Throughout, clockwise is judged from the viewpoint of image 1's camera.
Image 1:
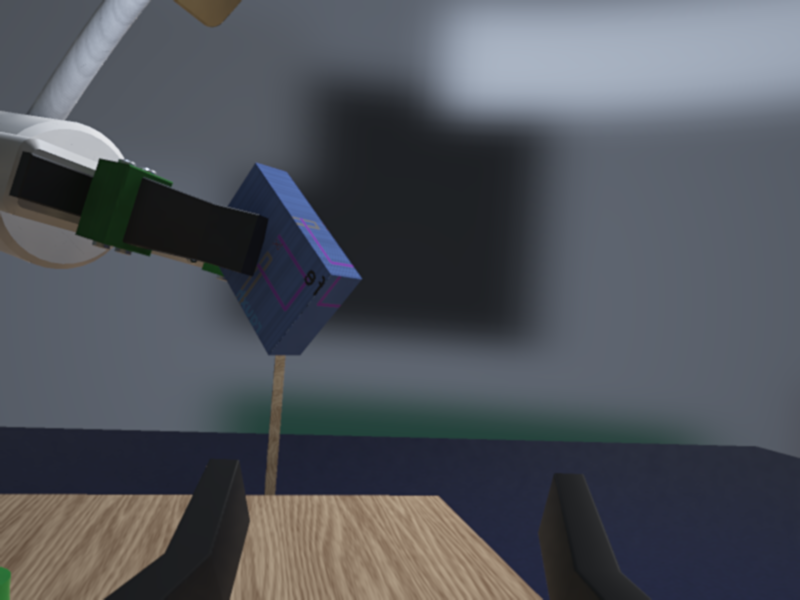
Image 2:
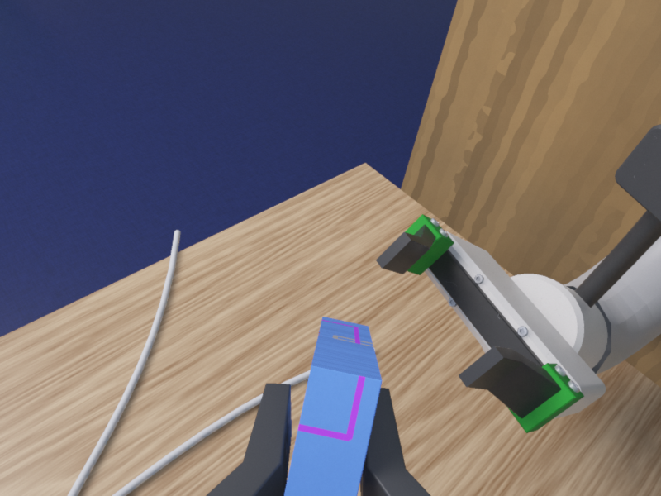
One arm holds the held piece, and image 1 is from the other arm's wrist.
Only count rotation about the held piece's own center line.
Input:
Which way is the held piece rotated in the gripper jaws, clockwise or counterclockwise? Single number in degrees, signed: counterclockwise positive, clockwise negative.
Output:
9
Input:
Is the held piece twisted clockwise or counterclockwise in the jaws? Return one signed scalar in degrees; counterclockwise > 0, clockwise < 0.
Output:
9
